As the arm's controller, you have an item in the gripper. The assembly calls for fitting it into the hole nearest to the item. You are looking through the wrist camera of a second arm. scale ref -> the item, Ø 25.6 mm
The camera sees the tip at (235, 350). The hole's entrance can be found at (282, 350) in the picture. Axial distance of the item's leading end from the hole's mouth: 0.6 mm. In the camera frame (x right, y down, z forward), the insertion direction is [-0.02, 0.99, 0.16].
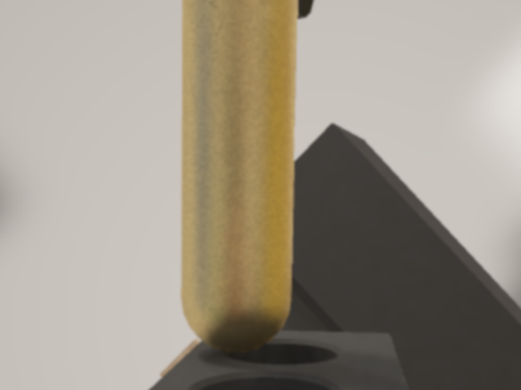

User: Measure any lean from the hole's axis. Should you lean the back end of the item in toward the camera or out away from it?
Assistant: toward
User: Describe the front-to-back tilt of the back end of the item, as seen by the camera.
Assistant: Leaning away from the camera
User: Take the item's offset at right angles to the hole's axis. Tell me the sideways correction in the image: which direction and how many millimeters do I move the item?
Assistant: Right, 11.2 mm
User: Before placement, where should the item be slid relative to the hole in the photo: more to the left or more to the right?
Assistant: It should be slid more to the right.
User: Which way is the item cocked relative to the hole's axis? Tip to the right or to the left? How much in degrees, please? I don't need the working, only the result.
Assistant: 0.8° left
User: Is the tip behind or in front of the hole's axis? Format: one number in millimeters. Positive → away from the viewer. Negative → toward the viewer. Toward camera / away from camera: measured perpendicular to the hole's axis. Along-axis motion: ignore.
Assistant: -3.2
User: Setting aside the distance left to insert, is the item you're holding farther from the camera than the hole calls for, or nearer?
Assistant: Nearer
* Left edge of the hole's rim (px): (226, 350)
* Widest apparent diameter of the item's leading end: 22 px
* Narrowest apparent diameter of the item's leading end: 4 px
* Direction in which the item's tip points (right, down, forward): [-0.03, 0.99, 0.12]
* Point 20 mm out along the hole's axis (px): (283, 268)
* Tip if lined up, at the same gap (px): (282, 347)
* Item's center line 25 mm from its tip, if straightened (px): (235, 245)
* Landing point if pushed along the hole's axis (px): (235, 353)
